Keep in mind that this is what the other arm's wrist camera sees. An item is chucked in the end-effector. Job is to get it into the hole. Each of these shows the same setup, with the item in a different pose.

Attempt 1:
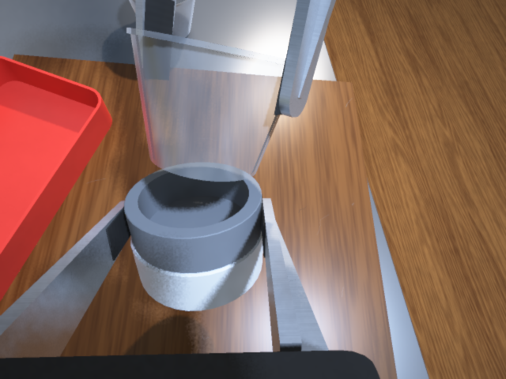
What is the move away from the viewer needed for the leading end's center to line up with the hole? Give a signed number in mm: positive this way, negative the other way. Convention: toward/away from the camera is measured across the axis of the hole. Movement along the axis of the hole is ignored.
-1
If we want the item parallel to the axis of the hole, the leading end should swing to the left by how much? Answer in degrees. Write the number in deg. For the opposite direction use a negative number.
-12
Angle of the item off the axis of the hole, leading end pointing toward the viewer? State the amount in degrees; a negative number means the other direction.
8

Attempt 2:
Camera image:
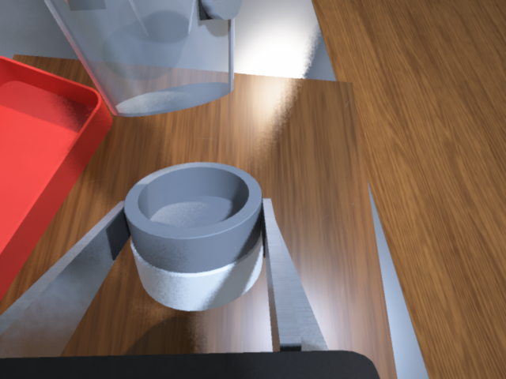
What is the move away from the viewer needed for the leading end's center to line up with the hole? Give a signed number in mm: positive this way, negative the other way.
-1
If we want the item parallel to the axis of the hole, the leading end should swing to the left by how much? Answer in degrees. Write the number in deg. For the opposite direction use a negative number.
8
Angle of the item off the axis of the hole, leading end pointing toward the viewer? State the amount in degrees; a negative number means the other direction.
6

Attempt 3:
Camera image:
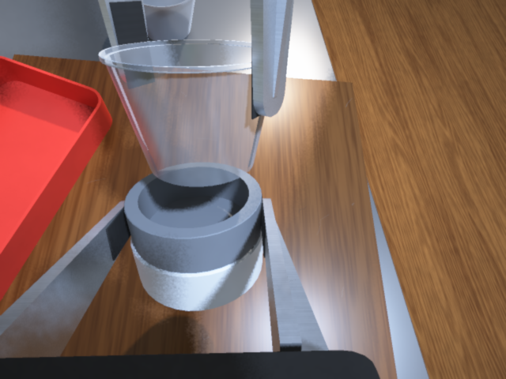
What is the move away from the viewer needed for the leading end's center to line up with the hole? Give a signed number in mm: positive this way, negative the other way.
-7
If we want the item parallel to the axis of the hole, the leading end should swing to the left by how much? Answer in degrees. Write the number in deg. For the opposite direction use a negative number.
-1
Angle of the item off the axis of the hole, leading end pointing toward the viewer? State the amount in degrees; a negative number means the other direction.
1

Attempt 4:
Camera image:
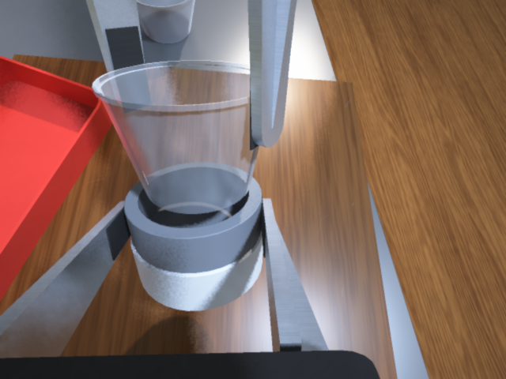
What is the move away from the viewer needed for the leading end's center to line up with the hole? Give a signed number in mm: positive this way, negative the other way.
0
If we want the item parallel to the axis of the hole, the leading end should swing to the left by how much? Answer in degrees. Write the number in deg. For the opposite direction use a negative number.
0
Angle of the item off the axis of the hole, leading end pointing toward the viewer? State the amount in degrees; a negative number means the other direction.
0

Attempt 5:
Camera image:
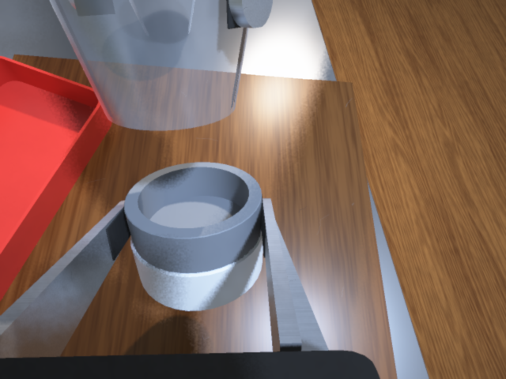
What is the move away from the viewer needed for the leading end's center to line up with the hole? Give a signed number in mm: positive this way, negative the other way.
6
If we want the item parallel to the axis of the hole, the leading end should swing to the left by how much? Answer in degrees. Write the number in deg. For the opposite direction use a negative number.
0
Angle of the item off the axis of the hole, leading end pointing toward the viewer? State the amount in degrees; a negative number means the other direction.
0

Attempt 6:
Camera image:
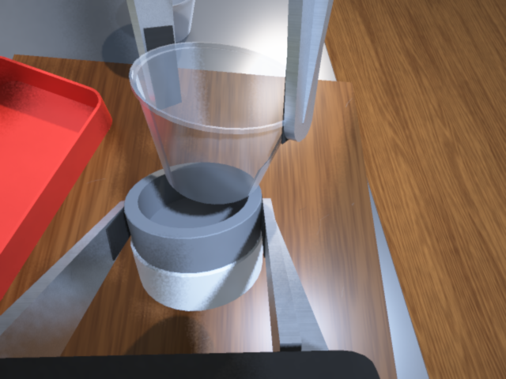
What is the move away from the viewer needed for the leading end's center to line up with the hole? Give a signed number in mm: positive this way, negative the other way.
-13
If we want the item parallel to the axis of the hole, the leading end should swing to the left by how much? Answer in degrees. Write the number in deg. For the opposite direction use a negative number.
-6
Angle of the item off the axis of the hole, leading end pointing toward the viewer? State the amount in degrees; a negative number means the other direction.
-14
